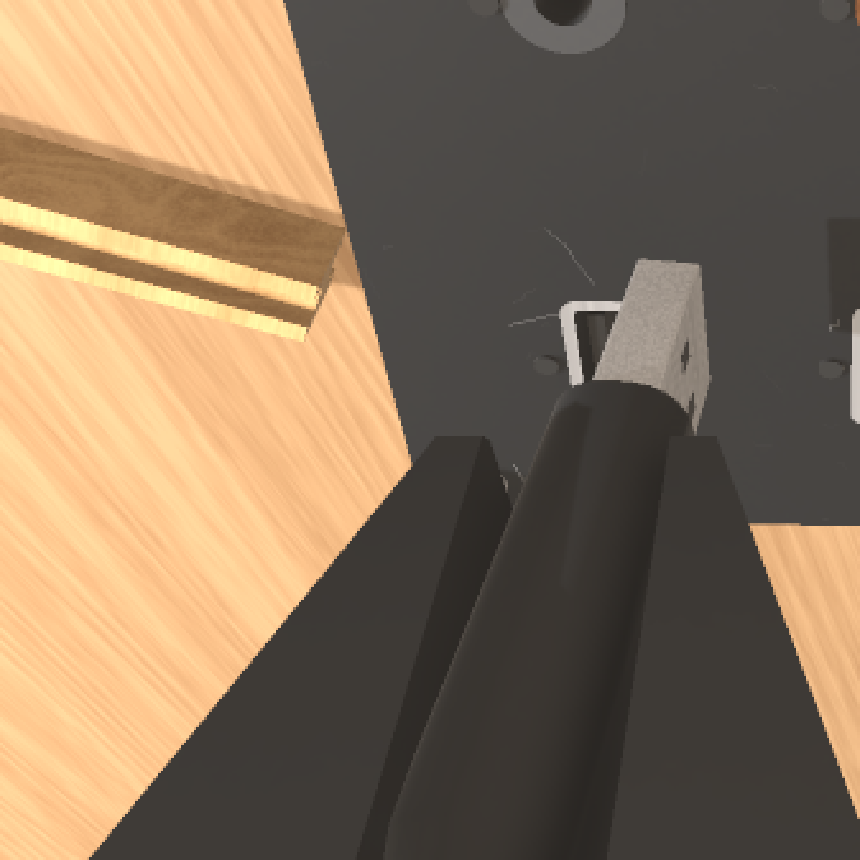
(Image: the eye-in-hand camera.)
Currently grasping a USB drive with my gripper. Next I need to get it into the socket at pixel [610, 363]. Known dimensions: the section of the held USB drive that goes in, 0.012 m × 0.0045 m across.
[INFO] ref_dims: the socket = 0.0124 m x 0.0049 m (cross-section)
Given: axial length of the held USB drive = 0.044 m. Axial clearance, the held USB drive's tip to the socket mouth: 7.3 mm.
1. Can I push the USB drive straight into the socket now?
Not yet. Tilt the USB drive's back end 7 degrees right, pivoting on its tip. Shift the USB drive 4.4 mm left and 14.0 mm farther from the camera. Then slide it straight in.

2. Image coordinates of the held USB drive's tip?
[675, 320]

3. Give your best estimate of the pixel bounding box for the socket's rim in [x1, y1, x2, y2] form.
[572, 310, 645, 413]

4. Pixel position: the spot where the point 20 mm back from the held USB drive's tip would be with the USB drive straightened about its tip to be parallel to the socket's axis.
[638, 566]
